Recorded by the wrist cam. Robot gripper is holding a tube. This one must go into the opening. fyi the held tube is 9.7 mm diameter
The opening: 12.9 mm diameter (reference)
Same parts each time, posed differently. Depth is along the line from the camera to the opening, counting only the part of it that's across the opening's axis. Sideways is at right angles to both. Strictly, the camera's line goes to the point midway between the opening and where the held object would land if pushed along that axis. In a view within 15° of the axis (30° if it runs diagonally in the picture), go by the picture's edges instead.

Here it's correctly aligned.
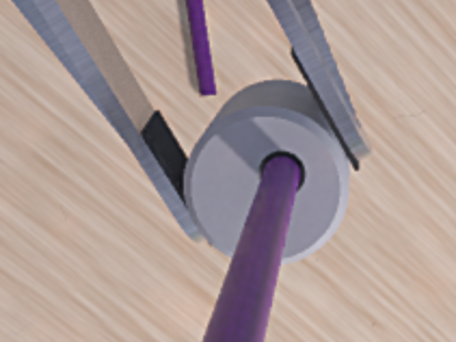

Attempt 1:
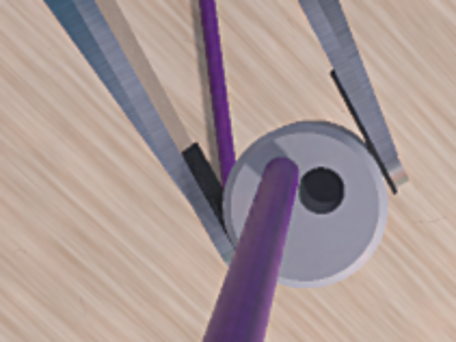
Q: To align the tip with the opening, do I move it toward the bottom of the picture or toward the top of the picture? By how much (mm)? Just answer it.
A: down, 4.6 mm
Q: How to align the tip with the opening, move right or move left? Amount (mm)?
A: right, 10.6 mm
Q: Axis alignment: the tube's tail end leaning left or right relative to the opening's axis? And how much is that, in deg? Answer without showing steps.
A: 0°
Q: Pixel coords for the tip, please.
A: [281, 174]
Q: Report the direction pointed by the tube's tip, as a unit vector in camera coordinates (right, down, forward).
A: [-0.02, -0.20, 0.98]

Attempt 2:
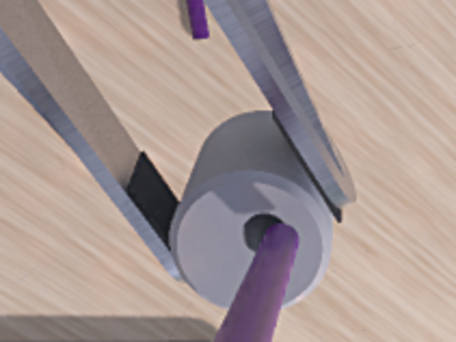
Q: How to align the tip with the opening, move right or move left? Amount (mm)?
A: left, 4.7 mm
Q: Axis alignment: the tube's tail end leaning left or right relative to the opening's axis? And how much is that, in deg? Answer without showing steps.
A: left, 3°
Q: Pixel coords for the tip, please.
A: [281, 240]
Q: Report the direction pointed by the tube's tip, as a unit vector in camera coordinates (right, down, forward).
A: [-0.02, -0.07, 1.00]

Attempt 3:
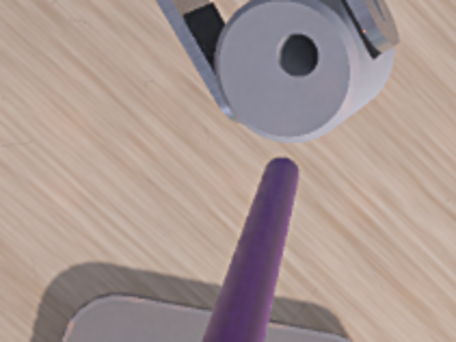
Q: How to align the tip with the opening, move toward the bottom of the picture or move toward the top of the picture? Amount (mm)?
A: up, 26.0 mm
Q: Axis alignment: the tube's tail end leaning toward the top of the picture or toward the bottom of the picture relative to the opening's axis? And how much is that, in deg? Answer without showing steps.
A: down, 7°
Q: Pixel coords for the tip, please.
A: [281, 174]
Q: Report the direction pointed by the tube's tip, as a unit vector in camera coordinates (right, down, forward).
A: [-0.02, -0.20, 0.98]

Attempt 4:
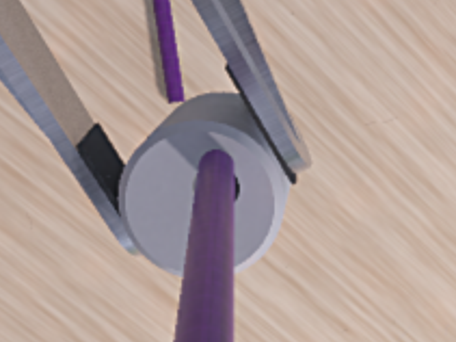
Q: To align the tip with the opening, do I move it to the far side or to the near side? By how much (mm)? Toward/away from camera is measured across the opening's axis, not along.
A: far side, 5.5 mm
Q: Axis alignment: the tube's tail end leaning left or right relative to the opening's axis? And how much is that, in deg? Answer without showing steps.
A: right, 6°
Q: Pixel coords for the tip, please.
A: [216, 166]
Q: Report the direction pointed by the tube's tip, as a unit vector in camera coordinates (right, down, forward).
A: [-0.14, -0.22, 0.97]

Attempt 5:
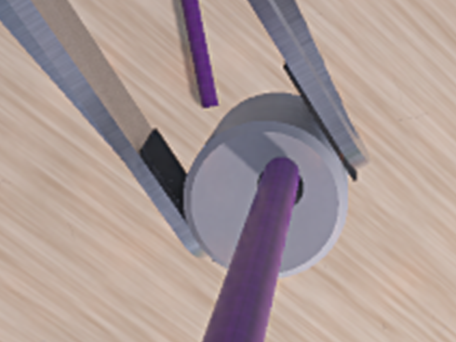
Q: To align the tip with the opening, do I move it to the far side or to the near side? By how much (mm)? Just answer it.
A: far side, 4.1 mm
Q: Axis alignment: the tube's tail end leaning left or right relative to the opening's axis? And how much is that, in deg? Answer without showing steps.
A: 0°
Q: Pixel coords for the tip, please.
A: [281, 174]
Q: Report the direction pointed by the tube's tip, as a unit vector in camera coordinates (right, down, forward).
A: [-0.02, -0.20, 0.98]

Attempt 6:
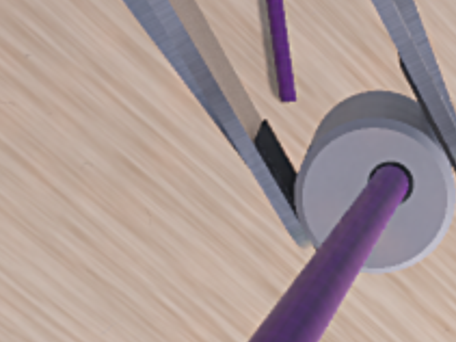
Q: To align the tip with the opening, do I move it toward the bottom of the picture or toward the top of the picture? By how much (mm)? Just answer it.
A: down, 2.3 mm
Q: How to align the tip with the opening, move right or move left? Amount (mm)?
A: right, 0.1 mm
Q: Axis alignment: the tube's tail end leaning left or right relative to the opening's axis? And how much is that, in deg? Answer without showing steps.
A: left, 8°
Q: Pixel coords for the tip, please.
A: [390, 183]
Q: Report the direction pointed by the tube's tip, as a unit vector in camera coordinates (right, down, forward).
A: [0.18, -0.19, 0.97]

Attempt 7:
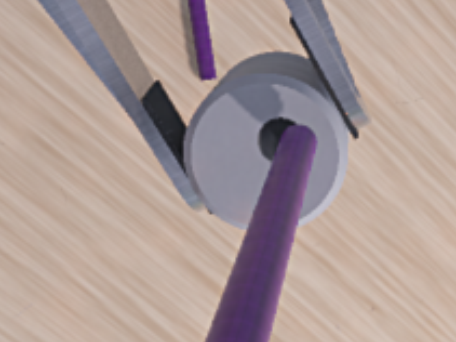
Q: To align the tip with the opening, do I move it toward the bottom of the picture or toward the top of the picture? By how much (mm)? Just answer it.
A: down, 0.6 mm
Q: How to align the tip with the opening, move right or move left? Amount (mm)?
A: left, 5.1 mm
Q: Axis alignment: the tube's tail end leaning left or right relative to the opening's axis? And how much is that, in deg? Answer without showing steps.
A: left, 2°
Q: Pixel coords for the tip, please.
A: [299, 141]
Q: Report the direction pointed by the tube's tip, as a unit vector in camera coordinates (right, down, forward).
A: [0.01, -0.26, 0.96]
